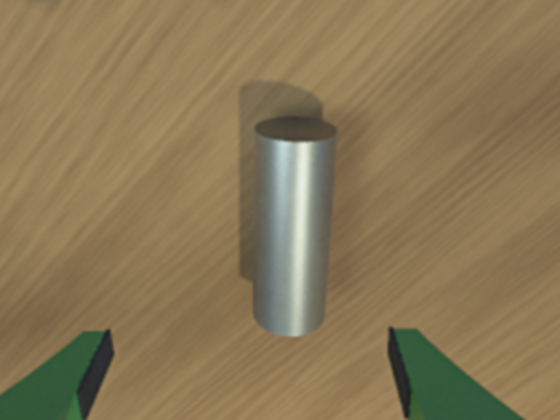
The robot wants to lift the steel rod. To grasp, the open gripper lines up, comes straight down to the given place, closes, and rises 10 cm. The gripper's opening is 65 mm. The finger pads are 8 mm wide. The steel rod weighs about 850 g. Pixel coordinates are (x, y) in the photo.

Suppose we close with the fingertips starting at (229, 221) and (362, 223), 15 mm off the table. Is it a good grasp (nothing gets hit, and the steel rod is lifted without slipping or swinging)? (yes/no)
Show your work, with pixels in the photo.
Way in: clear.
The fingers overlap it by 22 mm from their tips.
Width at the pads: 37 mm
Once gripped, the pads press on it head-on.
Weight: about 850 g
Center of mass: (292, 226), 0 mm horizontally from the middle of where it's gripped
The pads can hold that.
Answer: yes
